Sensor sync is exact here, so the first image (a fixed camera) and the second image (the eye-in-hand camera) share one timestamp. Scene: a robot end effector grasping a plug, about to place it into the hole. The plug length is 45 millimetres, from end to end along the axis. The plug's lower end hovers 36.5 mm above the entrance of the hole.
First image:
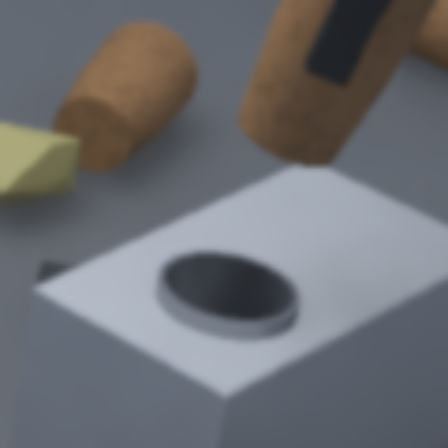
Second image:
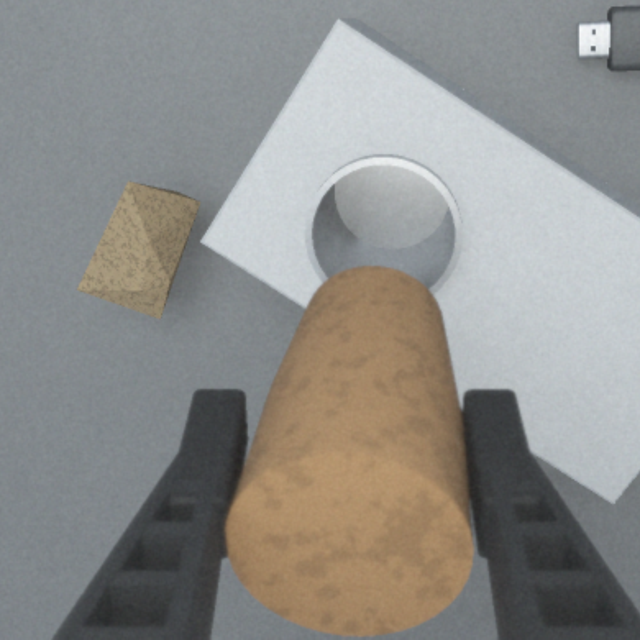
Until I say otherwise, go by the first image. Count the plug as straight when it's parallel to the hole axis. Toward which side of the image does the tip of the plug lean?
Left
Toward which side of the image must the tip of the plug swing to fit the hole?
Right
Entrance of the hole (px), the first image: (228, 286)
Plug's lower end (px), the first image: (285, 137)
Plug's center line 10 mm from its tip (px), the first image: (306, 97)
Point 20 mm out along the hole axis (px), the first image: (244, 203)
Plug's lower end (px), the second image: (374, 326)
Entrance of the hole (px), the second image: (383, 235)
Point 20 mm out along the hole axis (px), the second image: (377, 262)
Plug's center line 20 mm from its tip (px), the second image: (364, 408)
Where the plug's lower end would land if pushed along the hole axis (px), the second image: (384, 265)
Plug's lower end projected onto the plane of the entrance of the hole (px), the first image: (257, 291)
